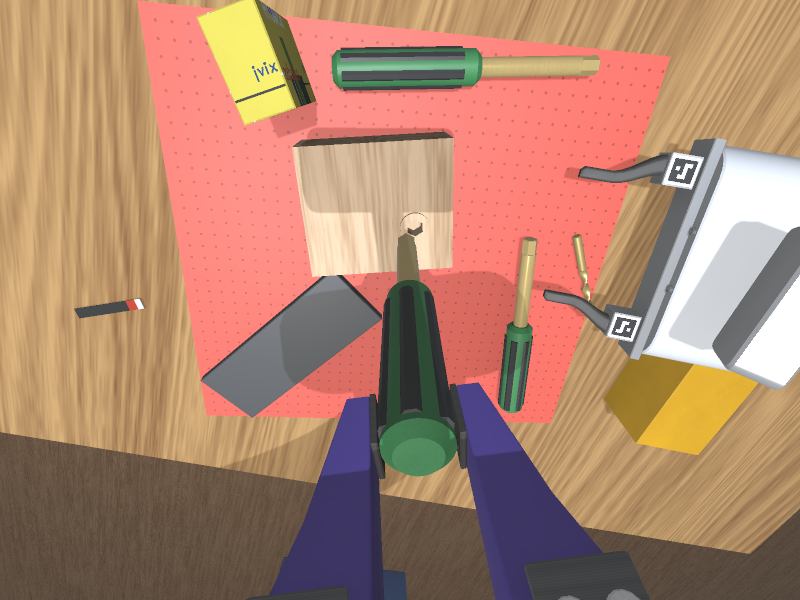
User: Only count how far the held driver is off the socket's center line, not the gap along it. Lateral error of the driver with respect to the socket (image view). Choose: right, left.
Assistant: Left
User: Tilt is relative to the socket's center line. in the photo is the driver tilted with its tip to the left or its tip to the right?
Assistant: right
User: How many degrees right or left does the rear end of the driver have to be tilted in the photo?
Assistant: 3° right.
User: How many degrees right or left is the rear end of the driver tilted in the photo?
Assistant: 3° left.
